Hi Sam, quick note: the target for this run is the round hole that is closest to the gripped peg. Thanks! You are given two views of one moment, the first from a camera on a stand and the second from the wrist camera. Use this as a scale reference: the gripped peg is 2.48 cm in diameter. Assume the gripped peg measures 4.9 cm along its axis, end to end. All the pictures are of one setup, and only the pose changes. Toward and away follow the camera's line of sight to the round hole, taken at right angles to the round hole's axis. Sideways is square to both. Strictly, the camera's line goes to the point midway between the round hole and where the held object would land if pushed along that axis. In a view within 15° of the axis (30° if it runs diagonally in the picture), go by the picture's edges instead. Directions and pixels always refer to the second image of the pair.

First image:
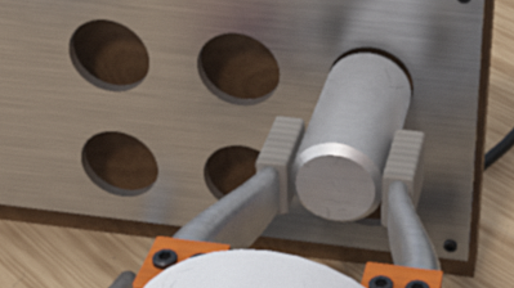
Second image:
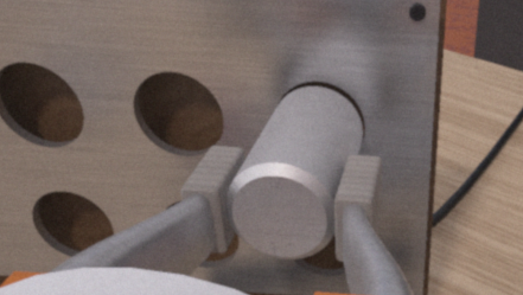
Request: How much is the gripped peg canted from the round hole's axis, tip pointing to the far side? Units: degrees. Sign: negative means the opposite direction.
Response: 0.0

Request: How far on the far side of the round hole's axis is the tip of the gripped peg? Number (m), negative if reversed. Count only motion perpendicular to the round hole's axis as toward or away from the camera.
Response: 0.0000

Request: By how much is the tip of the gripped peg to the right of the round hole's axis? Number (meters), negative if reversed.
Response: 0.0000

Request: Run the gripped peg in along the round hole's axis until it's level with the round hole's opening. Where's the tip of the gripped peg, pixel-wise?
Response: (320, 125)

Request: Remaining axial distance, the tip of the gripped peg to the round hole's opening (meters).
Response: 0.0012 m

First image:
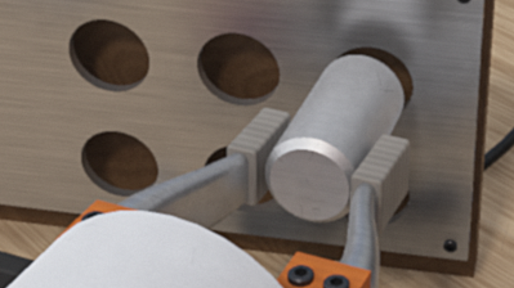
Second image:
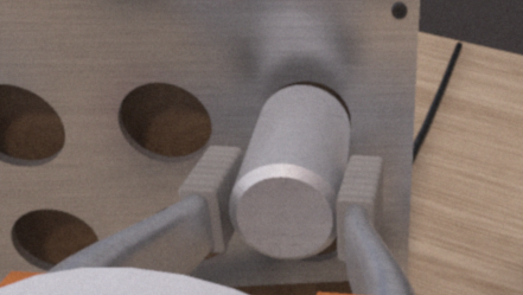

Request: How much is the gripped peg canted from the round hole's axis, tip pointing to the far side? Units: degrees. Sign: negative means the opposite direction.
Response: 2.6

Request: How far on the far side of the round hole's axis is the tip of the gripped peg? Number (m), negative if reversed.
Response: -0.0037

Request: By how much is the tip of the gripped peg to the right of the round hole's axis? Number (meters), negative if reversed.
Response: -0.0006

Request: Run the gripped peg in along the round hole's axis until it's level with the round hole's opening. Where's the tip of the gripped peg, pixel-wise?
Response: (305, 110)

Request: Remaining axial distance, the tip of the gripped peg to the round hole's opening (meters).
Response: 0.0096 m
